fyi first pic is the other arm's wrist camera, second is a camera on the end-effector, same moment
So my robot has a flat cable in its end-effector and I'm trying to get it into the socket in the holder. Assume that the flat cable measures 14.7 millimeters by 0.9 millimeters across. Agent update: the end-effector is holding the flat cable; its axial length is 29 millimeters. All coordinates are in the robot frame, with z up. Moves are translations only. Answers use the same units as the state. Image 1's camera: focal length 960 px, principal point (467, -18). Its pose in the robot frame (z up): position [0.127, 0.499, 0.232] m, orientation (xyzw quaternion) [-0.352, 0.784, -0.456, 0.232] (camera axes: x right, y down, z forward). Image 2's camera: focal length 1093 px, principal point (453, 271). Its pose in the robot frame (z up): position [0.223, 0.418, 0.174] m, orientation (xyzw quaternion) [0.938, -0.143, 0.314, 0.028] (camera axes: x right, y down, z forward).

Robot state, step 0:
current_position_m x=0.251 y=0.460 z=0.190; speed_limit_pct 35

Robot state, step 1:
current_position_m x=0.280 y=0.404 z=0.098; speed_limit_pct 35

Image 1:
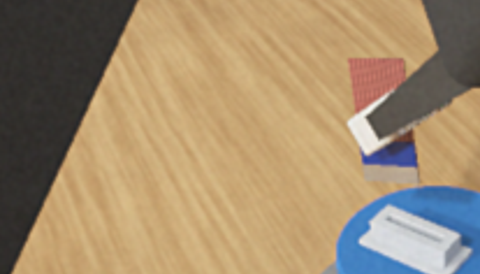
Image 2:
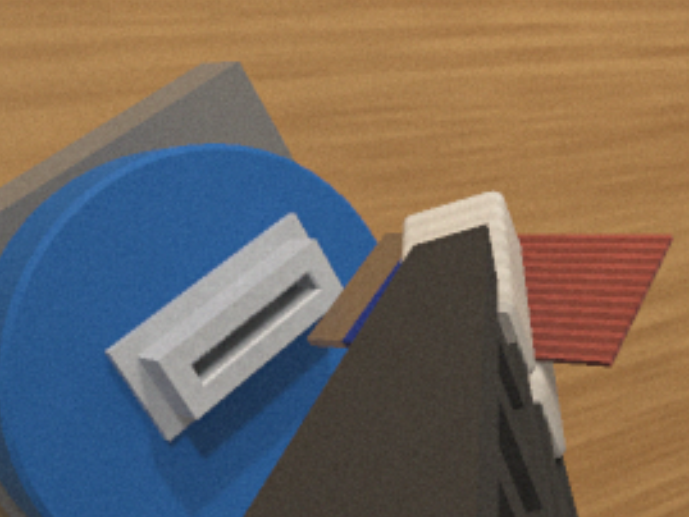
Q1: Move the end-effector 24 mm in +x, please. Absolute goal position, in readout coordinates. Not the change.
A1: x=0.304 y=0.404 z=0.098
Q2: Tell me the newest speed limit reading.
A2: 35%
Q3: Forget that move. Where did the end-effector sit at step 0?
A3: x=0.251 y=0.460 z=0.190
